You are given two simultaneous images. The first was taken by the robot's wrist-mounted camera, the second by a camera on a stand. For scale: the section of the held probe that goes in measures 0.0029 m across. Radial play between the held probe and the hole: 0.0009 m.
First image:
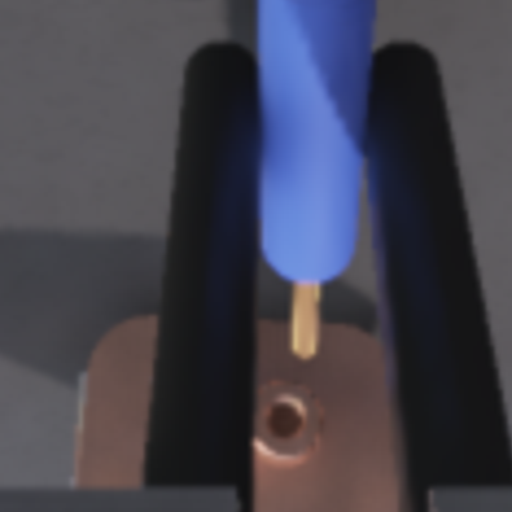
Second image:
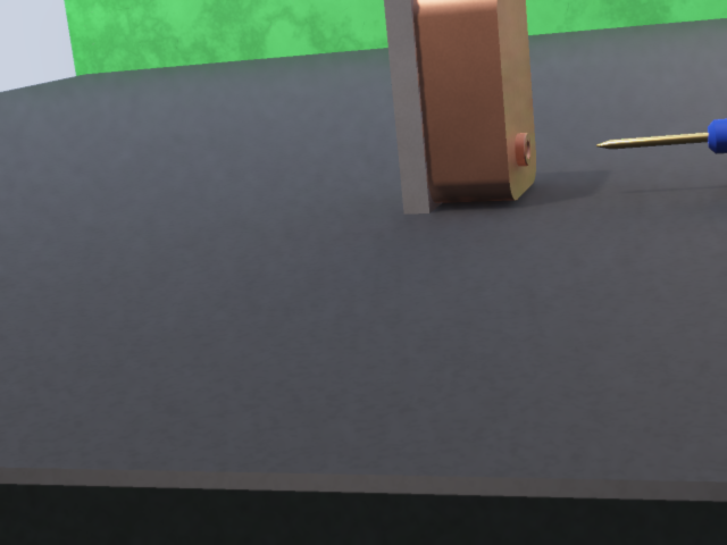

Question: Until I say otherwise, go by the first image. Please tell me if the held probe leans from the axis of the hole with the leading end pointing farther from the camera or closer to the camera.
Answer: Farther
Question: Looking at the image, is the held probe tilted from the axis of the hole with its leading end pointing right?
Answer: Yes
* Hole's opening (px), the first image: [285, 418]
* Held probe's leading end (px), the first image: [304, 357]
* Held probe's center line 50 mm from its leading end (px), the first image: [311, 174]
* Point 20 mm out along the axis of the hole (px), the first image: [301, 361]
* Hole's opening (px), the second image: [528, 149]
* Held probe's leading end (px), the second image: [596, 145]
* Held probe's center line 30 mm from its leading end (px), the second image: [696, 138]
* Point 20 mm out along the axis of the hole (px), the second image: [591, 146]
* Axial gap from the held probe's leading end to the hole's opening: 21.3 mm
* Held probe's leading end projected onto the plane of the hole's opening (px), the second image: [528, 149]
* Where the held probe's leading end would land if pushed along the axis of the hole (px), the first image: [286, 418]
